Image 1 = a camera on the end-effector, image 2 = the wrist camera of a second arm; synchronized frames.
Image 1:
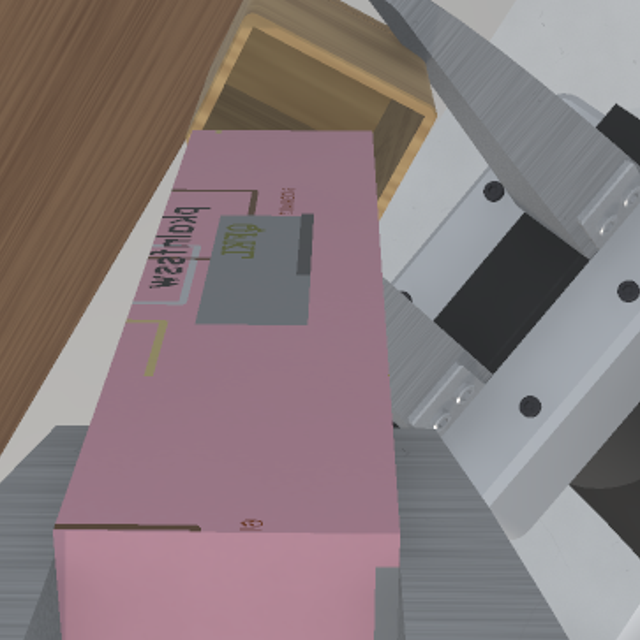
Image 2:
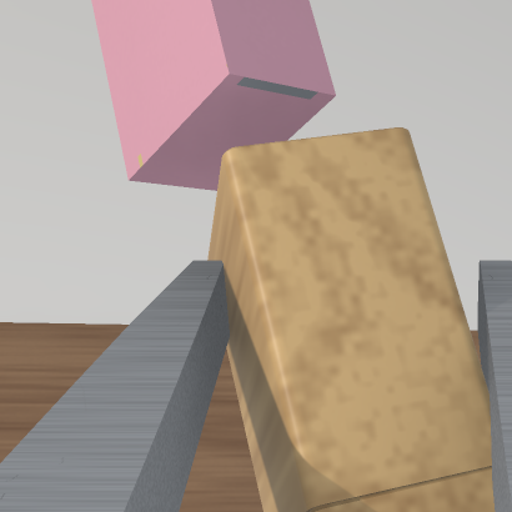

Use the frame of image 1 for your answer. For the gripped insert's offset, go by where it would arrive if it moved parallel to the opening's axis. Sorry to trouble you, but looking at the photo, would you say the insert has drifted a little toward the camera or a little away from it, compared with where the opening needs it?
away
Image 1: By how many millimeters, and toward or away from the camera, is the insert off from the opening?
6.4 mm away from the camera.
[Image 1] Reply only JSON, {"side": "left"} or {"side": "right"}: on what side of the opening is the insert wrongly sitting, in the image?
{"side": "left"}
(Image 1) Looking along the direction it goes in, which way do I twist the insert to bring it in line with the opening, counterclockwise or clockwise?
Twist it 27° clockwise.
